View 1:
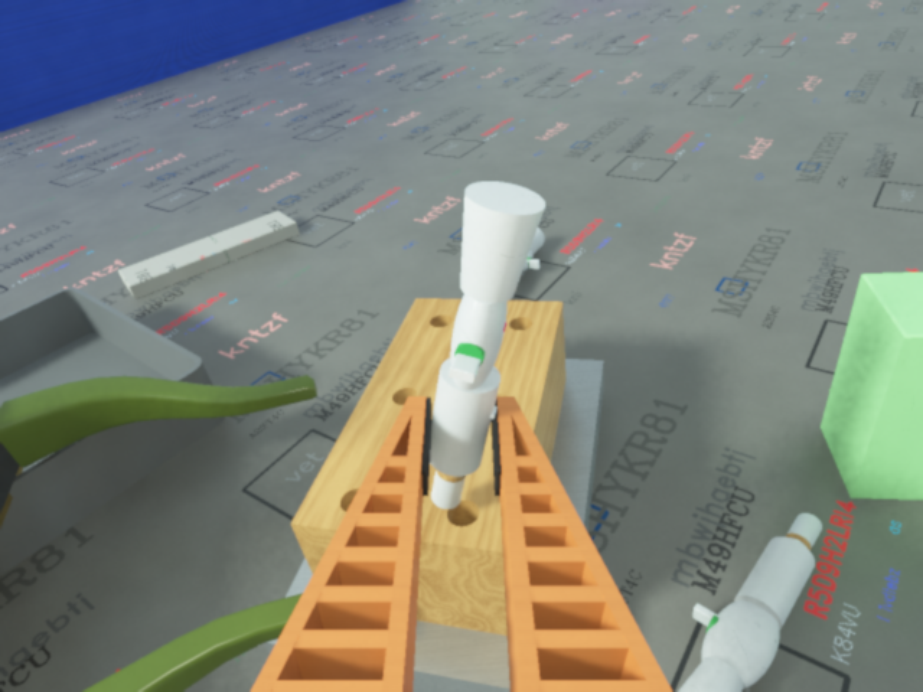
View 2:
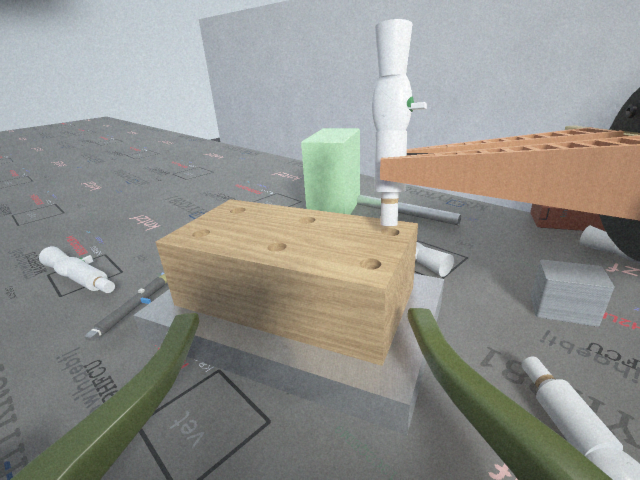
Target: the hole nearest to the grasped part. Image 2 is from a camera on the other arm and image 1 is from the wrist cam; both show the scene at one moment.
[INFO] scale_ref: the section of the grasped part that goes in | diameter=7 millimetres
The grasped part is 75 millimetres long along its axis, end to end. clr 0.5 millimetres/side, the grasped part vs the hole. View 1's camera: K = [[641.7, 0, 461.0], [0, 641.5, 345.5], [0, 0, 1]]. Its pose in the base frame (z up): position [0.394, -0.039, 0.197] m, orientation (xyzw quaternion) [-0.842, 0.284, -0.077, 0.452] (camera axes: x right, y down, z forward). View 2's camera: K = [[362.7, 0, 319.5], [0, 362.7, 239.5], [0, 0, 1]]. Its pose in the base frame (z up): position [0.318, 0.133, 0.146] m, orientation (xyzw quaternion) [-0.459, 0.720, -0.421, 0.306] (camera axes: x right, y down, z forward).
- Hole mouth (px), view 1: (463, 513)
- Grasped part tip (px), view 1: (446, 498)
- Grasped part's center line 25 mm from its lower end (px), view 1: (461, 419)
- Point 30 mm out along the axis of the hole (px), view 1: (445, 420)
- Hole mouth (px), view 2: (390, 232)
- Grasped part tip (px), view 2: (389, 224)
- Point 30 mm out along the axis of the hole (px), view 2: (392, 163)
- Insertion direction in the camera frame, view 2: [0.05, 0.89, 0.46]
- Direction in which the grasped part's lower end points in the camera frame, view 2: [0.02, 0.98, 0.20]
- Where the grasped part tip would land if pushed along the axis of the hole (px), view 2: (388, 235)
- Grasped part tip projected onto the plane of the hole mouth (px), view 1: (449, 512)
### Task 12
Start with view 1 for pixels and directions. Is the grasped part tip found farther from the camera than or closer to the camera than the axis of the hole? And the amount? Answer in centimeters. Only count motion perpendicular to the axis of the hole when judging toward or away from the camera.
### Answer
0.1 cm farther
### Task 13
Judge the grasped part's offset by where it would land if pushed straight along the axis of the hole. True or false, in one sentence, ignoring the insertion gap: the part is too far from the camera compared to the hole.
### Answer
True, it is too far from the camera.
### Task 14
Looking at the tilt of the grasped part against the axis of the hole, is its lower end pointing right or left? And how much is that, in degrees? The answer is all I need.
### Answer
15.6 deg left
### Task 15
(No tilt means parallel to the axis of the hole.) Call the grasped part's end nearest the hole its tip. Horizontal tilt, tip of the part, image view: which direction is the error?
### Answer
Left
